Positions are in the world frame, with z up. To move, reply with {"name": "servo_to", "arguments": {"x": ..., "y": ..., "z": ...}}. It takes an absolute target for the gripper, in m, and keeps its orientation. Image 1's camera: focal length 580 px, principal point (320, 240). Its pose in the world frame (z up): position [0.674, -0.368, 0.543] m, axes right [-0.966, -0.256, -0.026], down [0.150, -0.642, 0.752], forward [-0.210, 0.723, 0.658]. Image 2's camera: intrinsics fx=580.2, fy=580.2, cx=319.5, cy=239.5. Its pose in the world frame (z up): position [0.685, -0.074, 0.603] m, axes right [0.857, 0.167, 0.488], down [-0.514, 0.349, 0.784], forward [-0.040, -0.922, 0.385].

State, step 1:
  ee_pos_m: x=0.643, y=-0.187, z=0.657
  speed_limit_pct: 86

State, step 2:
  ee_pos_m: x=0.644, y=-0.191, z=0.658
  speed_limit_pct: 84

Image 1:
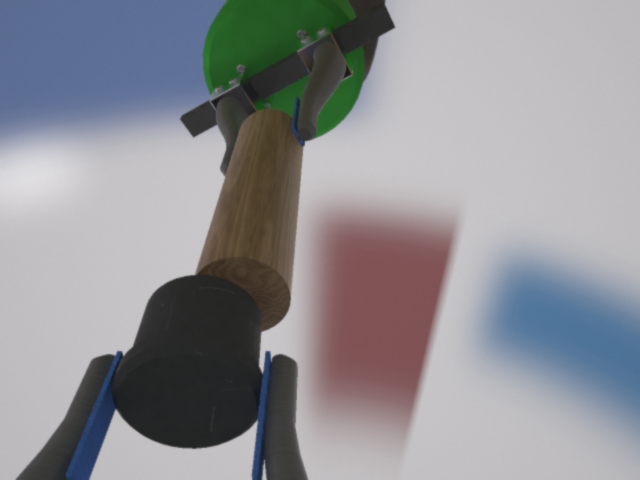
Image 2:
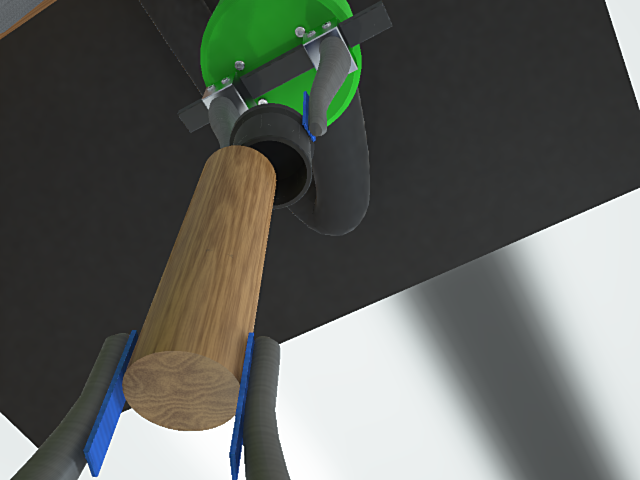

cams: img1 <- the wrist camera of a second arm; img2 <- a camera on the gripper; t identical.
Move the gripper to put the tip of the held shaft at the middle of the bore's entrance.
{"name": "servo_to", "arguments": {"x": 0.654, "y": -0.192, "z": 0.663}}
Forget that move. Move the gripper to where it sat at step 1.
{"name": "servo_to", "arguments": {"x": 0.643, "y": -0.187, "z": 0.657}}
